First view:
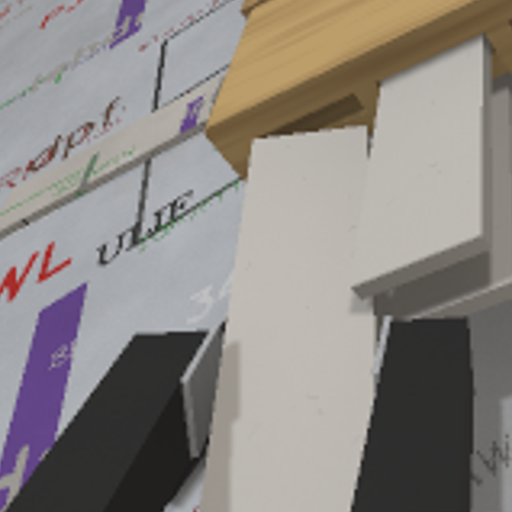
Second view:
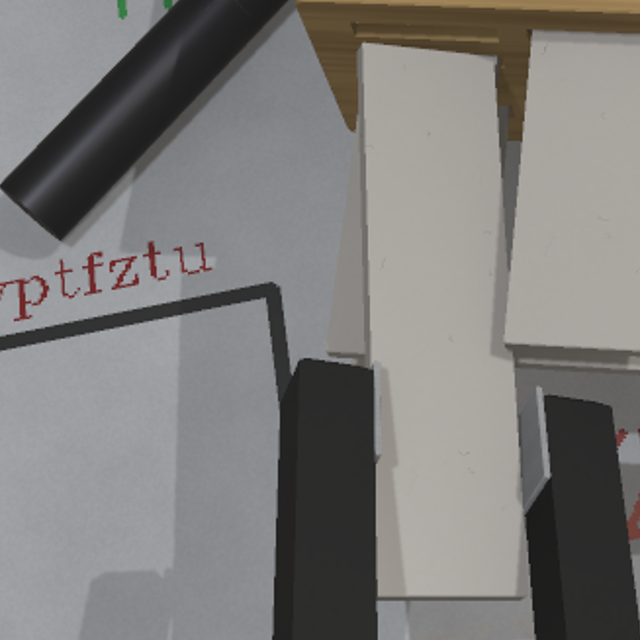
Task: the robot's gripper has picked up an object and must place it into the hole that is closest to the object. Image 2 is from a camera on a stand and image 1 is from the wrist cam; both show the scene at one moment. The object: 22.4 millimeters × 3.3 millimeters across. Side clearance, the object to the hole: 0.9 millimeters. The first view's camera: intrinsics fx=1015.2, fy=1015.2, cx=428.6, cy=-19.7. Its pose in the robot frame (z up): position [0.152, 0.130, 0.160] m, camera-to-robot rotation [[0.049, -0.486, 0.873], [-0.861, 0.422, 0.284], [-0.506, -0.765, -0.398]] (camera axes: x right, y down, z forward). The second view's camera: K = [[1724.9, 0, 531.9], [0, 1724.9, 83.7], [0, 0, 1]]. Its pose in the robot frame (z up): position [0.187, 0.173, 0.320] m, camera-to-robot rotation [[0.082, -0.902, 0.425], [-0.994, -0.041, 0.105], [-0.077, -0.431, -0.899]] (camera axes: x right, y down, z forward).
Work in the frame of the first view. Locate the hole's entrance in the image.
(309, 125)

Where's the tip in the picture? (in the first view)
(311, 138)

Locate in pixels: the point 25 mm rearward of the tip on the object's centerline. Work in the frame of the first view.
(307, 218)

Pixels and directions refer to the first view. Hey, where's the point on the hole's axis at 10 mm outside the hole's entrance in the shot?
(301, 158)

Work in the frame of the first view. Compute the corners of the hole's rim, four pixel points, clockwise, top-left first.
(252, 139), (353, 93), (367, 111), (267, 157)

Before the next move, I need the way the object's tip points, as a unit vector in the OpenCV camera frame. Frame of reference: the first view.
[-0.08, -0.41, 0.91]

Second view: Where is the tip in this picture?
(425, 53)

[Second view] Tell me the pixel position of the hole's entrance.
(424, 32)

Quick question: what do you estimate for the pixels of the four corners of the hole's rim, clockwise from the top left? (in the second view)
(350, 22), (496, 28), (499, 42), (355, 36)

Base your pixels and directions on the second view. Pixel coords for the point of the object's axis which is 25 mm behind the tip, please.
(432, 194)

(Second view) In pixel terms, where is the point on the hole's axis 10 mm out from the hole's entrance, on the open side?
(418, 87)

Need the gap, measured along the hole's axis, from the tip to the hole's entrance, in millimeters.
3.4

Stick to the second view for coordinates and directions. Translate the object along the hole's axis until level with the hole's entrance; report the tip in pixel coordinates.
(428, 35)

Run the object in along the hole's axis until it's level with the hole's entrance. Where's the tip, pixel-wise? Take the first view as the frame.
(313, 128)

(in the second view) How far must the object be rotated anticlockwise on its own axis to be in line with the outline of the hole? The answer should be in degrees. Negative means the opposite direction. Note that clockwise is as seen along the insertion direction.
25

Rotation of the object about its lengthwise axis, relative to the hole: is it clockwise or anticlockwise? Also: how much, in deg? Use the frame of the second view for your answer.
25 degrees clockwise

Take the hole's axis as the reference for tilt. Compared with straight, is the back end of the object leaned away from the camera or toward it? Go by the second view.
Toward the camera

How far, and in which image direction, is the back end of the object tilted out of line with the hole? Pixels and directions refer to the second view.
8° to the right
